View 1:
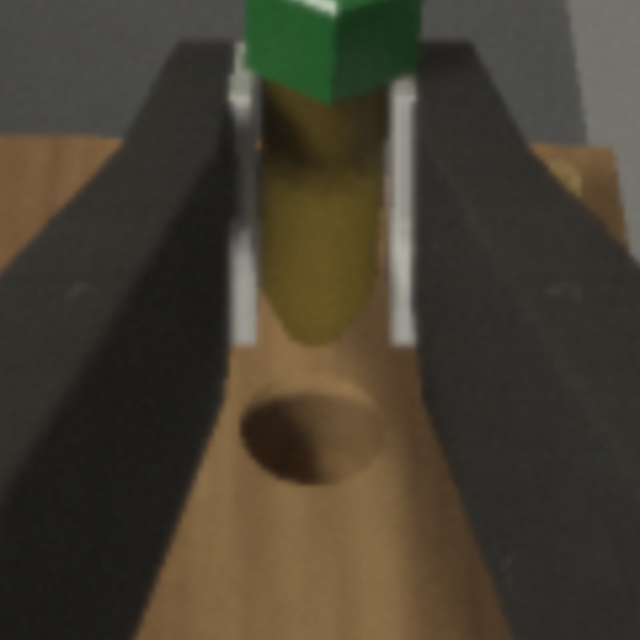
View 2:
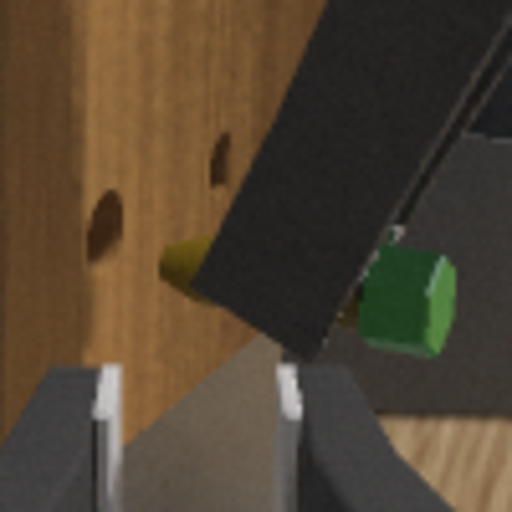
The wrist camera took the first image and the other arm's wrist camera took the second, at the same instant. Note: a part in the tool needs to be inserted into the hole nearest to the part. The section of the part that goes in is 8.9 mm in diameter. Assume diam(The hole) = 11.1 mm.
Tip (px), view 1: (314, 324)
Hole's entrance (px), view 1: (312, 428)
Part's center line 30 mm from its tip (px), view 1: (331, 17)
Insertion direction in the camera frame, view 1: [-0.03, 0.80, 0.60]
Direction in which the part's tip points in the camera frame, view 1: [-0.04, 0.79, 0.61]
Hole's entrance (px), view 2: (105, 232)
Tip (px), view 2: (166, 263)
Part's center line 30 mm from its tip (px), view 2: (391, 299)
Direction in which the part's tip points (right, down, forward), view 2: [-0.92, -0.15, 0.37]
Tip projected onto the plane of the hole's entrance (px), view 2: (105, 252)
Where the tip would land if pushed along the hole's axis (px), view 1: (311, 401)

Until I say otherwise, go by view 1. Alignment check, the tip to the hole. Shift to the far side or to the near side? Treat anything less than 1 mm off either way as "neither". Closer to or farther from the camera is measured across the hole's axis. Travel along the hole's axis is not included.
Near side

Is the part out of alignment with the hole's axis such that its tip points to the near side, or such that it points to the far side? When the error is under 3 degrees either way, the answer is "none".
none

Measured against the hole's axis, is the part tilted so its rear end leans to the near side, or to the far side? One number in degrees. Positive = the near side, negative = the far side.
+1

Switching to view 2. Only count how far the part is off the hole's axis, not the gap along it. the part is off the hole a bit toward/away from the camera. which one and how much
away, 1 mm

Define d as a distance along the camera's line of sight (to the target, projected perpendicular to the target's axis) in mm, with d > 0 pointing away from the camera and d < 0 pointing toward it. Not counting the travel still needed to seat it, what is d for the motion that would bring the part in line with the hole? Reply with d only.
-1
